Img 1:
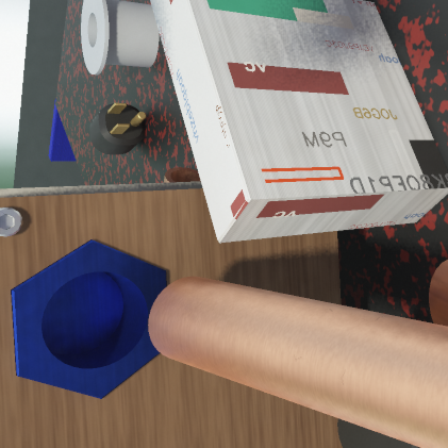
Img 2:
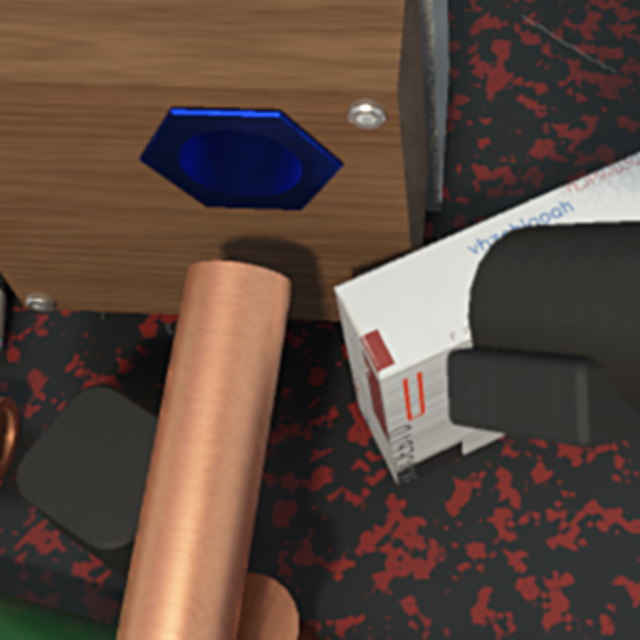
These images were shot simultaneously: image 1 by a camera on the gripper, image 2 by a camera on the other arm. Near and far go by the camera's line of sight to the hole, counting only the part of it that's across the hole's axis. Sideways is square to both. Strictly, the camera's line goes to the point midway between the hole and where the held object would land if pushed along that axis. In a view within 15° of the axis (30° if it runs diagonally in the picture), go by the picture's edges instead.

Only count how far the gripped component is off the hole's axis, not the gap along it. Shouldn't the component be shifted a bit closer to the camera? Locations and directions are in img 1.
Yes
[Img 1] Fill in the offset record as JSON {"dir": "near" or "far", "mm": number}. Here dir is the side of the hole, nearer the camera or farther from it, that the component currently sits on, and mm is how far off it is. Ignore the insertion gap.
{"dir": "far", "mm": 14.1}
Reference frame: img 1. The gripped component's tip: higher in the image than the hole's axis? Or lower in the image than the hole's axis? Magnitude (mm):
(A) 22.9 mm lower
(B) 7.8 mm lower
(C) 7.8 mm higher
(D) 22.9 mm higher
C
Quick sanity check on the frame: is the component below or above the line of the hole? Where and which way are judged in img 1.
Above
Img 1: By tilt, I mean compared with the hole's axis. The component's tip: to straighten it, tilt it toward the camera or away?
Away, by 10°.
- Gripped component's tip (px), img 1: [188, 317]
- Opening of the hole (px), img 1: [97, 319]
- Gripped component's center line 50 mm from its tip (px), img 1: [329, 356]
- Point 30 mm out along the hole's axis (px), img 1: [136, 337]
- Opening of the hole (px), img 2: [240, 164]
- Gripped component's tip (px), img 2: [239, 278]
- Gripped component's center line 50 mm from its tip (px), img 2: [192, 546]
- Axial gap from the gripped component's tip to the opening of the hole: 15.6 mm
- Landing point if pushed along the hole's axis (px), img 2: [250, 208]
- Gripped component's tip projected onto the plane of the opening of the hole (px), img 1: [166, 310]
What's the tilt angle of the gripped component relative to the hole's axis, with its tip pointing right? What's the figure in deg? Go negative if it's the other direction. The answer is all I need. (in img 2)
1
